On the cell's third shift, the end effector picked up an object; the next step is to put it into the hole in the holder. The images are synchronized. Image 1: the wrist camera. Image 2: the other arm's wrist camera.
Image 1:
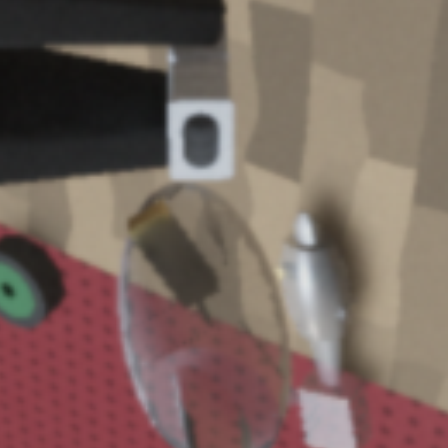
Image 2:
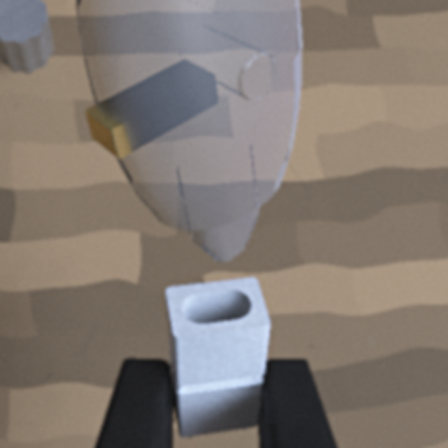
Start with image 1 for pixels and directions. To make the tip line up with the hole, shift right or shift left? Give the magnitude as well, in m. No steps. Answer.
Right, 0.001 m

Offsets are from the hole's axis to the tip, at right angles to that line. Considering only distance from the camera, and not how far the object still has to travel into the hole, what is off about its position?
It is too far from the camera

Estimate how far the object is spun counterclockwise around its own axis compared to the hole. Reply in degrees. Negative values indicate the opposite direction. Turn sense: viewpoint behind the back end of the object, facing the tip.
30

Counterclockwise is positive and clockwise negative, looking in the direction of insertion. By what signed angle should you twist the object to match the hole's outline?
-30°

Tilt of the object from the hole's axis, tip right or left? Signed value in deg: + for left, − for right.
2

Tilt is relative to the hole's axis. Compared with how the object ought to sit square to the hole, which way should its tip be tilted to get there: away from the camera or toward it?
Toward it

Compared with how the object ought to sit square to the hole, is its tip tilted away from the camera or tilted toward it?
Away from the camera
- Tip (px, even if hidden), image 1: (192, 197)
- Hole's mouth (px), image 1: (201, 141)
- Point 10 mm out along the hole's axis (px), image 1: (202, 192)
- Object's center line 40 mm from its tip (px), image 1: (215, 427)
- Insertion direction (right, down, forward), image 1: [-0.07, -0.42, 0.91]
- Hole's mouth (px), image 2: (217, 306)
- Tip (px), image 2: (229, 251)
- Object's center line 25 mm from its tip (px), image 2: (193, 20)
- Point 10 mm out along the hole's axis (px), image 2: (218, 242)
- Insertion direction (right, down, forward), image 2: [-0.05, 0.86, 0.51]
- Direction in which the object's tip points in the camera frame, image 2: [0.09, 0.86, 0.50]
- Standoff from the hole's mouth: 0.010 m
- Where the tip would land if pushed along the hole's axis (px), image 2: (226, 313)
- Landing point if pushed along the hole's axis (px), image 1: (191, 147)
